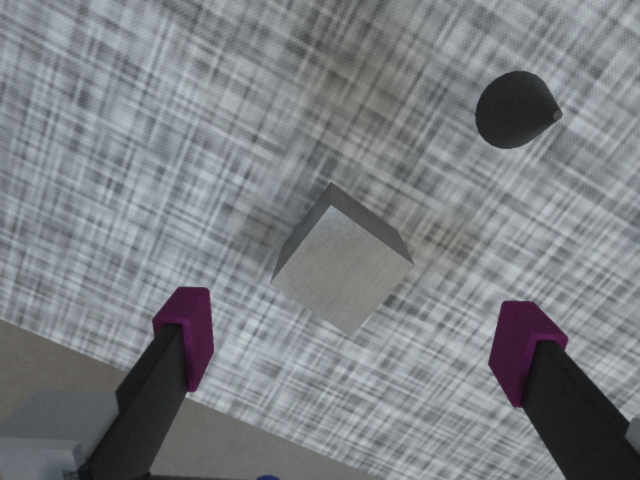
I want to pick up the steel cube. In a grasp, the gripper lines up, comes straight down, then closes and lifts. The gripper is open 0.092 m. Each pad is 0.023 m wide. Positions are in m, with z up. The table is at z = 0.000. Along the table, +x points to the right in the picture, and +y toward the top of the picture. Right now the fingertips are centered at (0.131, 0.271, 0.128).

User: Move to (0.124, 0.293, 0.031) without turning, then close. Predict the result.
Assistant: It slips out as the fingers close.

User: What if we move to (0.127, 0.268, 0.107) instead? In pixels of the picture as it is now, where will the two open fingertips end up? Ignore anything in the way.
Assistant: (217, 298) and (458, 308)

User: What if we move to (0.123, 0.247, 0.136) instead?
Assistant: (187, 396) and (465, 410)
